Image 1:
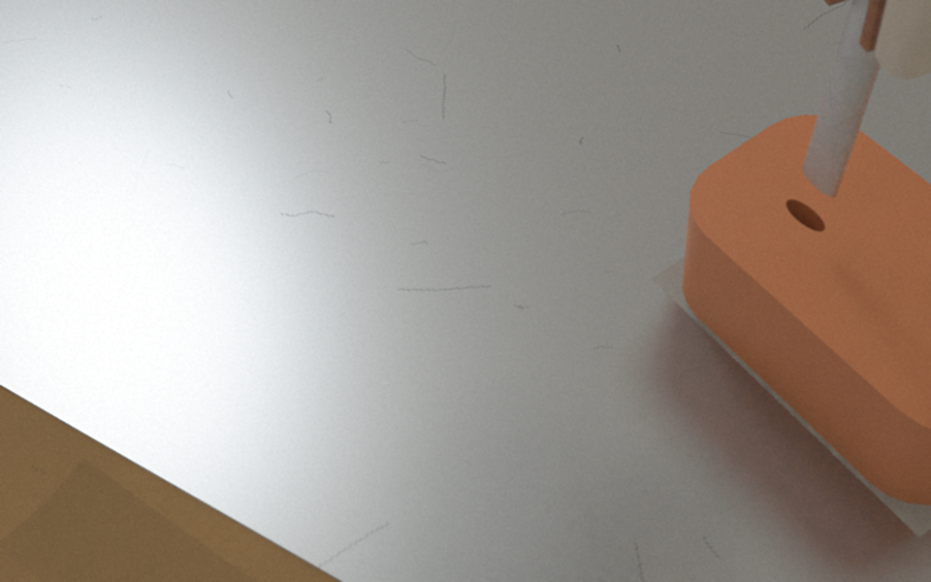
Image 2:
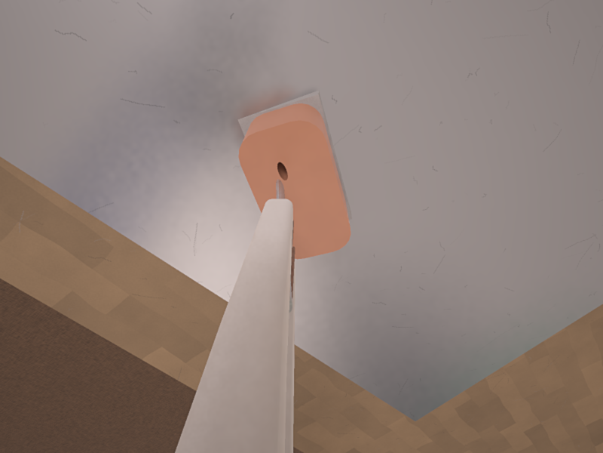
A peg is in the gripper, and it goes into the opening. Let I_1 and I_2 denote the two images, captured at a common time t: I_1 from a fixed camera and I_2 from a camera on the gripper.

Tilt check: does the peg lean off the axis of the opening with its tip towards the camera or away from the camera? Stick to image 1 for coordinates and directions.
Towards

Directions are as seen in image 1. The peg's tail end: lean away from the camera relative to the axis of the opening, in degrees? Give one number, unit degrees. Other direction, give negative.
4

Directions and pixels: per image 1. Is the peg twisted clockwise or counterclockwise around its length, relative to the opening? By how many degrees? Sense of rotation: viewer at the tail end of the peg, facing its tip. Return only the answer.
Clockwise, 6 degrees

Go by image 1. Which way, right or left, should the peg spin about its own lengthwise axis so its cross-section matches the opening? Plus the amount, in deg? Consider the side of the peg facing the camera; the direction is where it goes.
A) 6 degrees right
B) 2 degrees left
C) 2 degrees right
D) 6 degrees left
A

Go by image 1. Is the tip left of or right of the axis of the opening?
Right

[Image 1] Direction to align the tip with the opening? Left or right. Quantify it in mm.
Left, 1.0 mm

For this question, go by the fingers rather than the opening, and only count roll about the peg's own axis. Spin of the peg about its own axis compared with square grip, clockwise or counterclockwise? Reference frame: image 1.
Counterclockwise

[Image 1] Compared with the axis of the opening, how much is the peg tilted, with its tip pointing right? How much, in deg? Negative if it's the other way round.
-3

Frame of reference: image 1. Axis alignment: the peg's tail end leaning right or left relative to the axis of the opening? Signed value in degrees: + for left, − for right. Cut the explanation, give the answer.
-3

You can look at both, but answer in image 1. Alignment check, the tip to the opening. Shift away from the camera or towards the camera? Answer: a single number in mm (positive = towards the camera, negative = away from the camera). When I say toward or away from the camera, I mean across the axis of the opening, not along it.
-1.7

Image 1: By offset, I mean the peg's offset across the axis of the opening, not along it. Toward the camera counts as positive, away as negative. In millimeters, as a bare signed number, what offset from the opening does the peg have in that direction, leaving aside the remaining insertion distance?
1.7
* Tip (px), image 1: (819, 181)
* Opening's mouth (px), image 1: (805, 215)
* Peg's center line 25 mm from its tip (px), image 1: (857, 63)
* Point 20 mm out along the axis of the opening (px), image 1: (822, 136)
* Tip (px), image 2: (280, 188)
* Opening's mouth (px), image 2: (282, 171)
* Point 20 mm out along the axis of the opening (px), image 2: (279, 194)
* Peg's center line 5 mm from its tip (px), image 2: (280, 194)
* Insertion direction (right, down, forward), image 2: [0.02, -0.55, 0.83]
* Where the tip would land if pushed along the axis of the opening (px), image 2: (282, 175)
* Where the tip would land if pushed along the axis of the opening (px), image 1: (809, 224)

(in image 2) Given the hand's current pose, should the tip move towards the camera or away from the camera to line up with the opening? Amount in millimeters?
Towards, 1.9 mm

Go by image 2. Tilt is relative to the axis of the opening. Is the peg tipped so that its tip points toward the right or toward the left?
Its tip points toward the left.

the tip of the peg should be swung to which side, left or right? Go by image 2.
right
